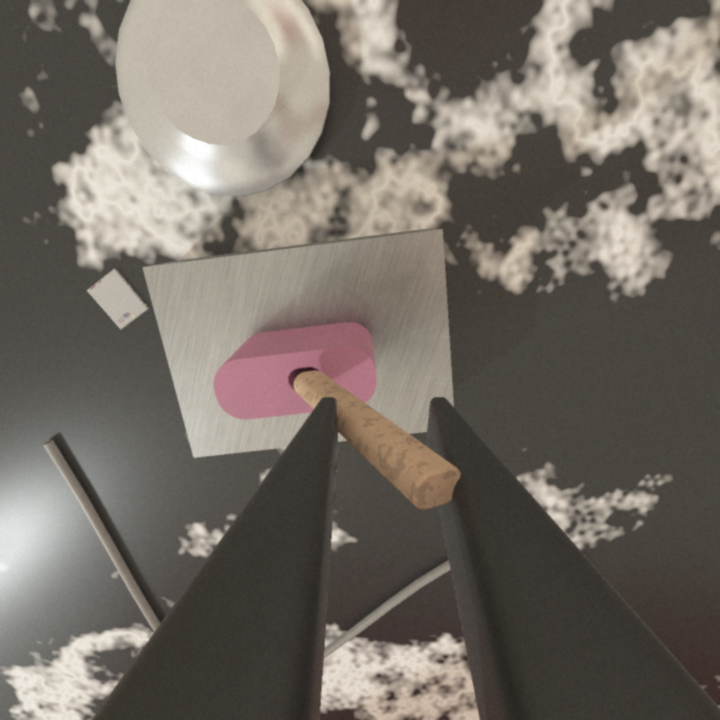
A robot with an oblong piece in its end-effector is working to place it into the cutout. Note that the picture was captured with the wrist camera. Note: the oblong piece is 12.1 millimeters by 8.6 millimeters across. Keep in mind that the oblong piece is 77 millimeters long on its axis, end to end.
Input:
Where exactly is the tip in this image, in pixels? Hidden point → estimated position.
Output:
(309, 382)
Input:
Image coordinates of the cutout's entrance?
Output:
(305, 379)
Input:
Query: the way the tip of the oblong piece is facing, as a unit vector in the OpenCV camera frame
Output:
[-0.44, -0.23, 0.87]
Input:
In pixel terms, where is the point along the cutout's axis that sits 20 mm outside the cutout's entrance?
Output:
(298, 400)
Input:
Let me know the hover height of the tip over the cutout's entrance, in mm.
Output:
4
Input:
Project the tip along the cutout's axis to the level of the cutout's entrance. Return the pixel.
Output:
(310, 378)
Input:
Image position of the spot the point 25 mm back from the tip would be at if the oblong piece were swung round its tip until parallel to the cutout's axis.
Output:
(300, 411)
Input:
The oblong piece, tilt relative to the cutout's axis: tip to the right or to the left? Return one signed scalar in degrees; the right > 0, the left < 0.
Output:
-24
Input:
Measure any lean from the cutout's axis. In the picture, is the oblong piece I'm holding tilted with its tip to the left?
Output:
Yes
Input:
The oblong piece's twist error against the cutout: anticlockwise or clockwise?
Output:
The twist error is clockwise.
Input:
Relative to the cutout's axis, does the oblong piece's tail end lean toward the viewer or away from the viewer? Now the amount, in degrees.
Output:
11° toward
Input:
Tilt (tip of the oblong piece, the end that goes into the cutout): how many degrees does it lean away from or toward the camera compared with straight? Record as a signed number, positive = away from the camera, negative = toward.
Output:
11°
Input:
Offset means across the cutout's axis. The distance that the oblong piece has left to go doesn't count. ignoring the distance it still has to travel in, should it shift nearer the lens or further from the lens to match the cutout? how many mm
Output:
further from the lens, 1 mm
